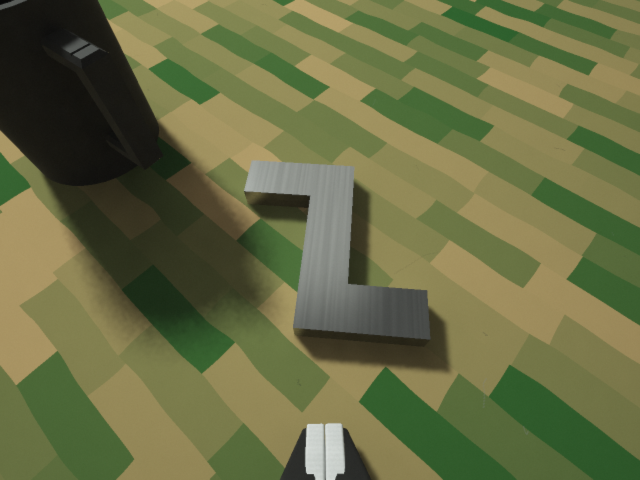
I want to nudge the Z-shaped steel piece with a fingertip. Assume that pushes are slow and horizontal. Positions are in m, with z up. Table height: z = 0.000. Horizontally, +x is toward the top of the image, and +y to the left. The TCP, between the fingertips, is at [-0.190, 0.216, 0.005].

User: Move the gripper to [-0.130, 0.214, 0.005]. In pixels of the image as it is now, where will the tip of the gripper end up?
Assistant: [327, 281]

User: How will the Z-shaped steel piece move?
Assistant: It slides along with almost no turn.
